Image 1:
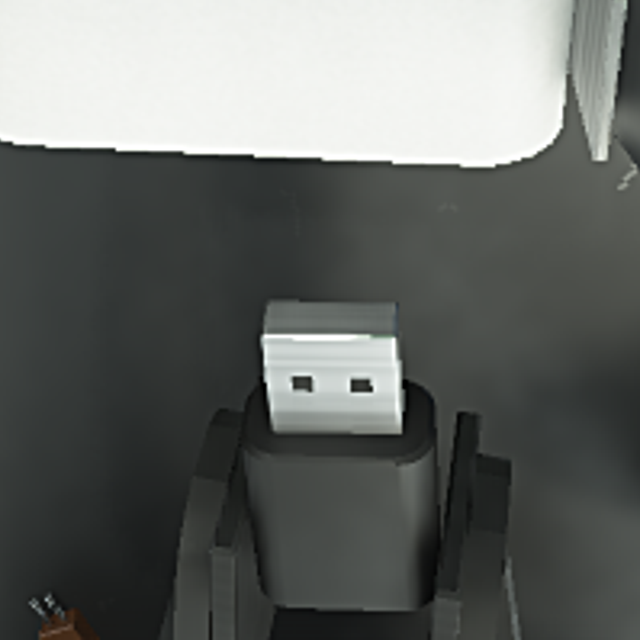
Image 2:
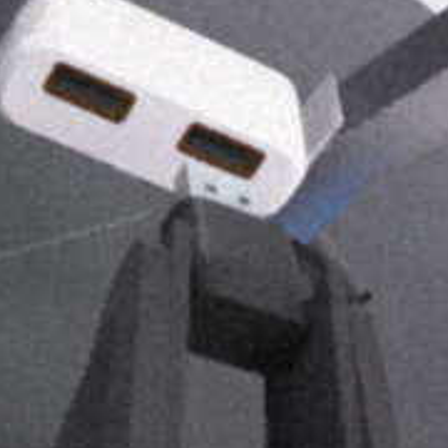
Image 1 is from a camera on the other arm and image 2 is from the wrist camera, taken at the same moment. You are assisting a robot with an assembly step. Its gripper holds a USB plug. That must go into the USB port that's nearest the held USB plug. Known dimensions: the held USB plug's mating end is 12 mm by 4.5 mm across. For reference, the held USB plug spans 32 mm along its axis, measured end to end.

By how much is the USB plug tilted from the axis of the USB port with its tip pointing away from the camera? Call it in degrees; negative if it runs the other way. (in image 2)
-1

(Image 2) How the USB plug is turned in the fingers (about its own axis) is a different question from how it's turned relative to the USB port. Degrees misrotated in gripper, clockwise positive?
+6°

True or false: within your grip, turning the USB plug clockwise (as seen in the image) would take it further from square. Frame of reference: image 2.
True

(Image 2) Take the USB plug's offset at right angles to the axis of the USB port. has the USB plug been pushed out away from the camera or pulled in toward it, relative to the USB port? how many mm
pulled in toward the camera, 7 mm

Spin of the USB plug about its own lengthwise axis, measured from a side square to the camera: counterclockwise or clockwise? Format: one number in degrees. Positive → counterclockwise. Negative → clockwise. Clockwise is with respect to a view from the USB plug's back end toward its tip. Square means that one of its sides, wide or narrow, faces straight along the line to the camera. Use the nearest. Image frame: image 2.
-36

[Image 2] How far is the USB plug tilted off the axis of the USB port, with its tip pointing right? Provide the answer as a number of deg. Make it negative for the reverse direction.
-4

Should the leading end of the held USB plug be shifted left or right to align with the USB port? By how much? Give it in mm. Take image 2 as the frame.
1 mm right
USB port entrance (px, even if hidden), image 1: (385, 124)
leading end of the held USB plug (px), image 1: (329, 318)
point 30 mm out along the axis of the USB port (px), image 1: (377, 371)
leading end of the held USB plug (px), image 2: (216, 182)
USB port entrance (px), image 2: (221, 151)
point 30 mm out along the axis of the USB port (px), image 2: (226, 273)
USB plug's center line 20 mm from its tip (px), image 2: (231, 272)
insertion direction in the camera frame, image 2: [-0.03, -0.56, 0.83]
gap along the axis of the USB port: 18 mm
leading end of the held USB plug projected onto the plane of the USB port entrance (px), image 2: (213, 116)
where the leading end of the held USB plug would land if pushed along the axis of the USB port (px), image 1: (331, 163)
